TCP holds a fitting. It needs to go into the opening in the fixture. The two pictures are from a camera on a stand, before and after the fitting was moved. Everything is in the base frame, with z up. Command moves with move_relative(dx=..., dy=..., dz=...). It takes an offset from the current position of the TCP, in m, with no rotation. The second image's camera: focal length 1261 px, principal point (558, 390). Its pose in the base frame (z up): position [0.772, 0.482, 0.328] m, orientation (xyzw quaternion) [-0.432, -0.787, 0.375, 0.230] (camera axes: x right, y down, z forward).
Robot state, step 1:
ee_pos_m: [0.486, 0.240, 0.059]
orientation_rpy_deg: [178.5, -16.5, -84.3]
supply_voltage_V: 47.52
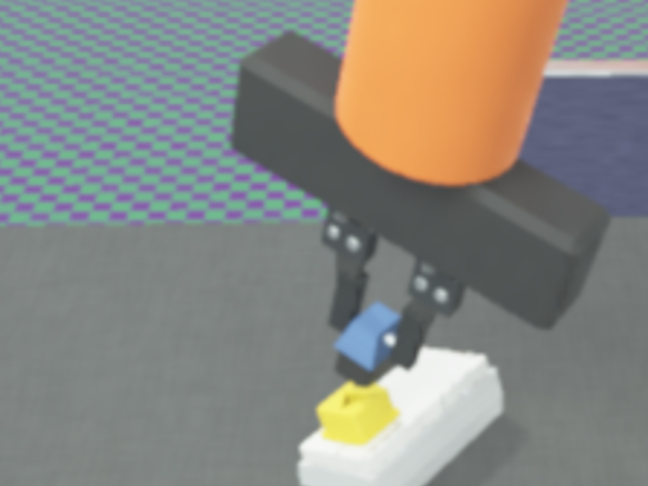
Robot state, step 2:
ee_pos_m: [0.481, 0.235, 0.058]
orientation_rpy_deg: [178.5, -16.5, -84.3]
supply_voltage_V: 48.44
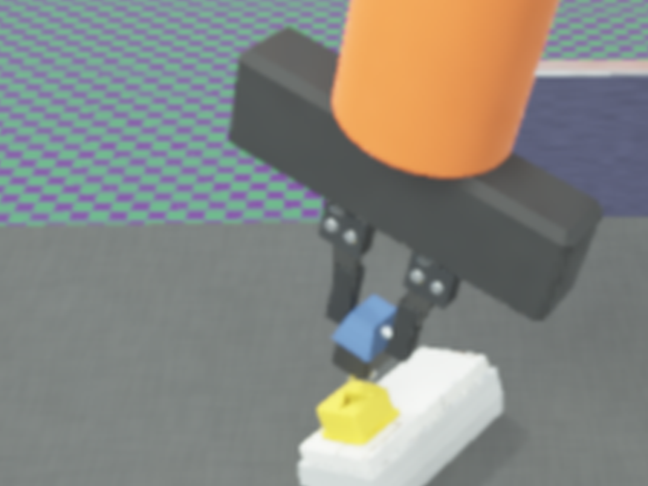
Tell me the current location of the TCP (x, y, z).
[0.481, 0.235, 0.058]
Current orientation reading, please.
[178.5, -16.5, -84.3]
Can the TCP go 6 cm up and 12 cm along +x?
move_relative(dx=0.120, dy=0.000, dz=0.060)
